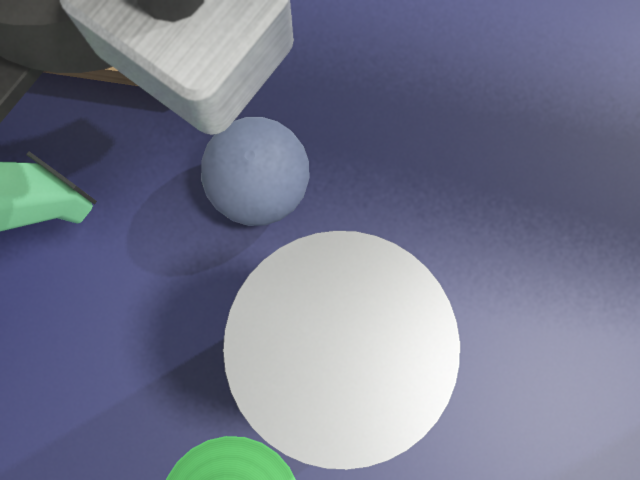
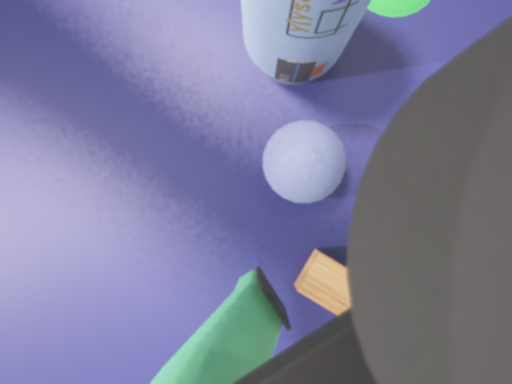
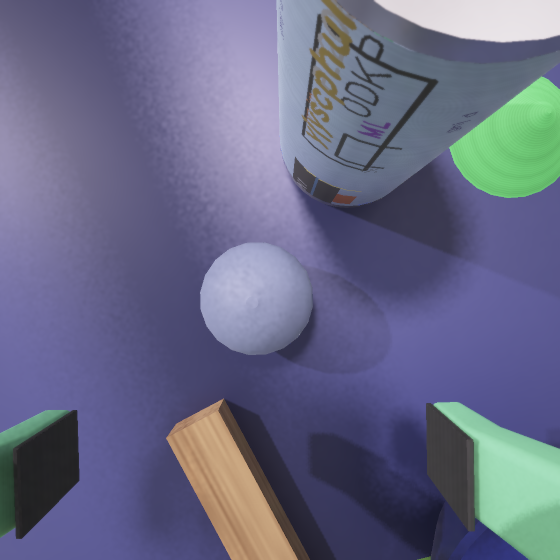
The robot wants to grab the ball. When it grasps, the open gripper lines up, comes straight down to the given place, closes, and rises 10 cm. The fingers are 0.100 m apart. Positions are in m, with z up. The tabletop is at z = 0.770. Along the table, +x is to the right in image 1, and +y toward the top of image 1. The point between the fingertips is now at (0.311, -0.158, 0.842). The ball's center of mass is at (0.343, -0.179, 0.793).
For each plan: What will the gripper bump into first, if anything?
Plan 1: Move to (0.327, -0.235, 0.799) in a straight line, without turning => The ball
